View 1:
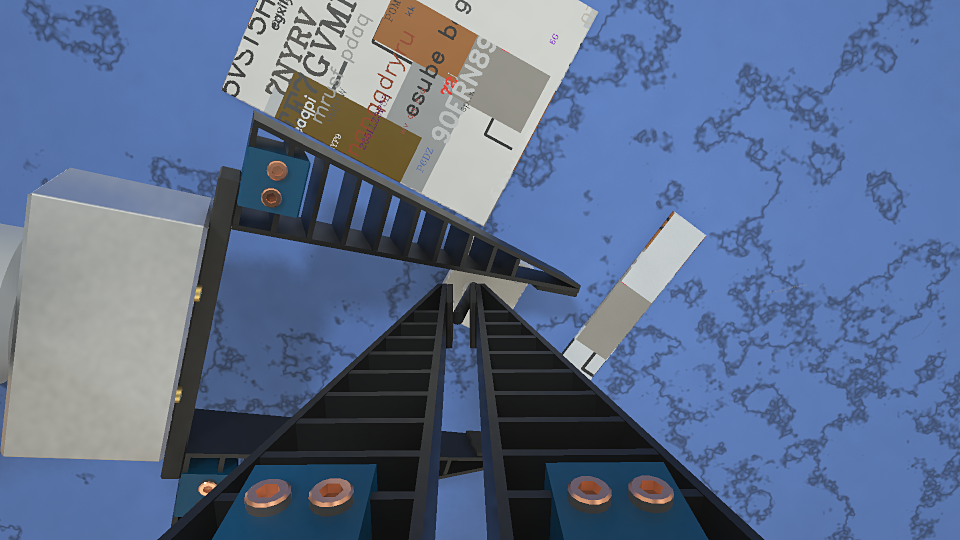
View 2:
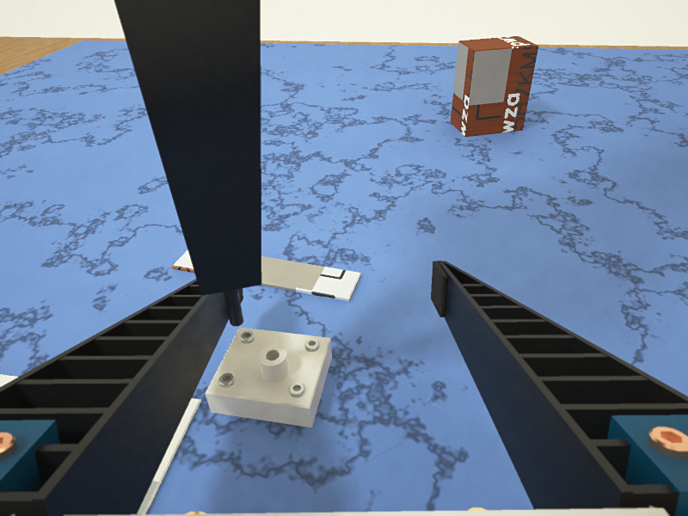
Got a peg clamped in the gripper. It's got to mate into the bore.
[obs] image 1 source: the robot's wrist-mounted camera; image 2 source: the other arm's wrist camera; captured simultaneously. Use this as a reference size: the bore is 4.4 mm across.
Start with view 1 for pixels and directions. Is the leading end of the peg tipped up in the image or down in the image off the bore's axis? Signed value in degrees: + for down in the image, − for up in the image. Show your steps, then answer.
Leading end at (473, 287)
30 mm back along its center line: (460, 311)
If it were straight, that would be at (475, 311)
The difference has a component of 0.9 px down in the image
At about 3.01 px/mm, that's 0.9 / 3.01 = 0.3 mm
Its back end leans asin(0.3 / 30) = 1° that way, so its leading end points up in the image
Answer: -1

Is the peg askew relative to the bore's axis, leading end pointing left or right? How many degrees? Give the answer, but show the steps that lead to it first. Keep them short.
Leading end at (473, 287)
30 mm back along its center line: (460, 311)
If it were straight, that would be at (475, 311)
The difference has a component of 14.8 px left
At about 3.14 px/mm, that's 14.8 / 3.14 = 4.7 mm
Its back end leans asin(4.7 / 30) = 9° that way, so its leading end points right
Answer: 9 deg right

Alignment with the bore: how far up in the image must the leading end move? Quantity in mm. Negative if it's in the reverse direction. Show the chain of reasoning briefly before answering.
Leading end at (473, 287), bore at (473, 296)
Gap along the axis ≈ 18.6 mm
Pushed straight in, it lands at (472, 275)
Its miss has a component of 21.0 px up in the image
Scale that way ≈ 2.4 px/mm
Offset = 21.0 / 2.4 = 8.8 mm
Answer: -8.8
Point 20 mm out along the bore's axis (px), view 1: (474, 311)
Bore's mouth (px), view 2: (272, 355)
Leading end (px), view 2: (236, 321)
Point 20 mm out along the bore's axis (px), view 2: (264, 310)
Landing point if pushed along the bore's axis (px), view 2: (245, 362)

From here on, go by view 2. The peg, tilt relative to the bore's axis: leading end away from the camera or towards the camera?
Away

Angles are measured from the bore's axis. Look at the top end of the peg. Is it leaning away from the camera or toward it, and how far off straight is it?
Toward the camera, 9 degrees
